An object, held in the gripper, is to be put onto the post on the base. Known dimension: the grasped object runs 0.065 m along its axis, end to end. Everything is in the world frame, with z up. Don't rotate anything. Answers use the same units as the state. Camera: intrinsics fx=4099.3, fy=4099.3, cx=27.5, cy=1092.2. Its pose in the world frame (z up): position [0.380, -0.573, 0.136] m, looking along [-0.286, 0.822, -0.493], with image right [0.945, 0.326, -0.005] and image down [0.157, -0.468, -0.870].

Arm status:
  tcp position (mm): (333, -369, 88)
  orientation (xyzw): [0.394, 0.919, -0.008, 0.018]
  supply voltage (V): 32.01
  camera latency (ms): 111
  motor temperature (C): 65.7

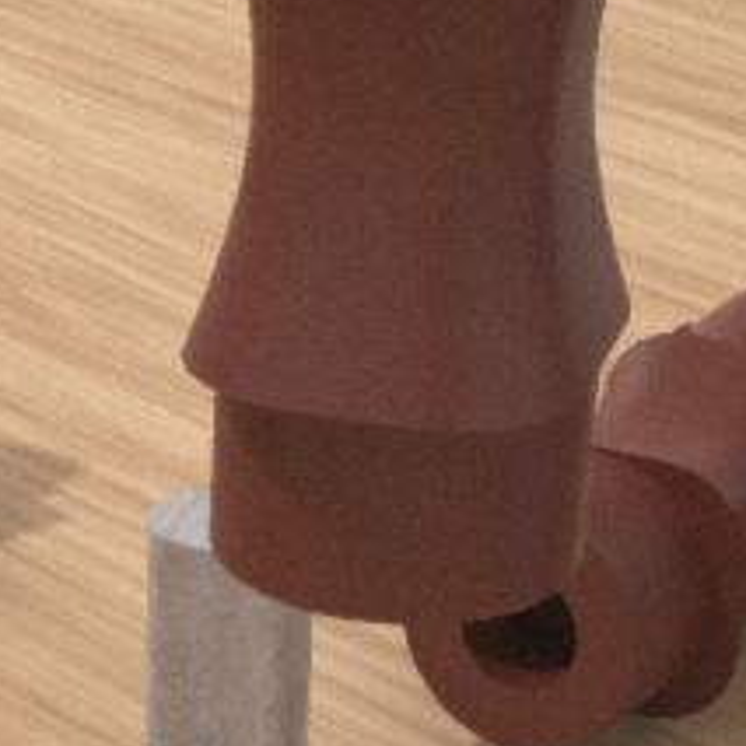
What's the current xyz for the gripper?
(333, -369, 88)

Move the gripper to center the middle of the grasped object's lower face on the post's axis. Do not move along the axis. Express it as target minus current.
(-11, 7, 0)

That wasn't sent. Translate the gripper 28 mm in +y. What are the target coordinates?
(333, -341, 88)

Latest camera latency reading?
111 ms
